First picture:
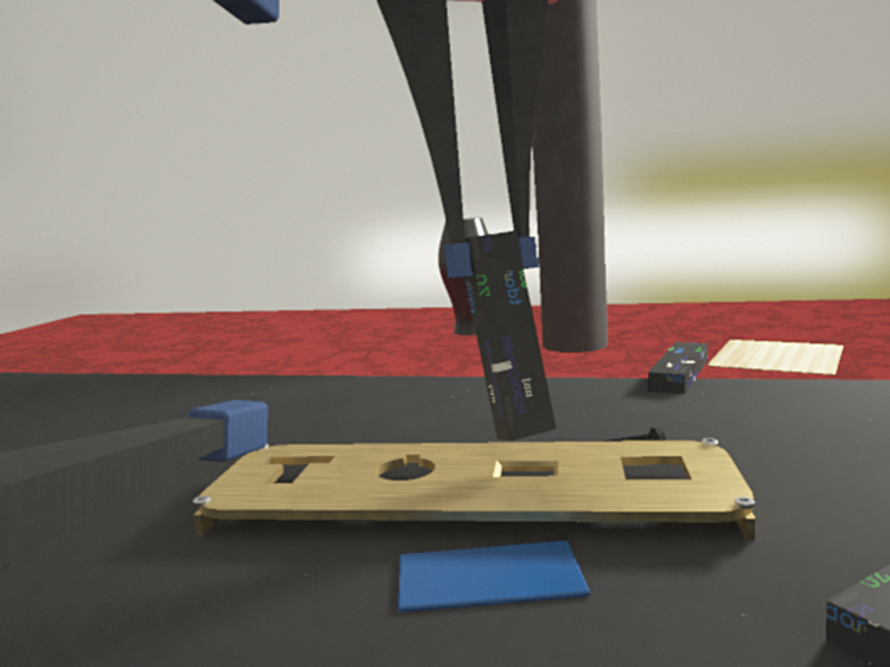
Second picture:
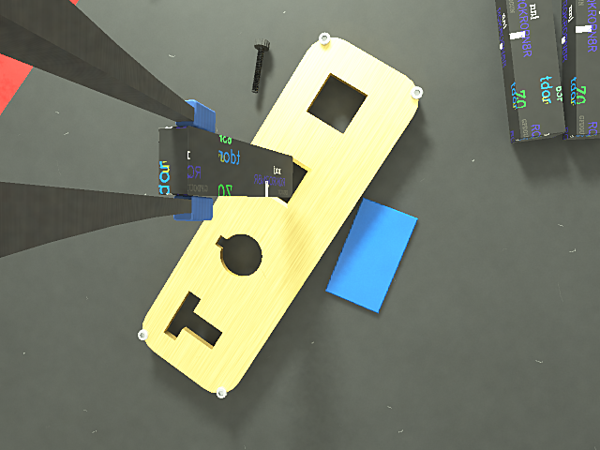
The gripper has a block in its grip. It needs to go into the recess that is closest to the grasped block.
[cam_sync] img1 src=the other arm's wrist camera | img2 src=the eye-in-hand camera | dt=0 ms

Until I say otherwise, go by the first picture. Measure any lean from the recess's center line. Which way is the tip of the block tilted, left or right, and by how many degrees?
Right, 9 degrees

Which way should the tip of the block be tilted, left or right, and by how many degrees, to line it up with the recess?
Left, 9 degrees

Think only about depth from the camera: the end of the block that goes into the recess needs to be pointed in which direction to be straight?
Away from the camera

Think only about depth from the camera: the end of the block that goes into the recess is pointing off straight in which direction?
Toward the camera

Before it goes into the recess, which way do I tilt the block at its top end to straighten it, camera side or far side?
Camera side
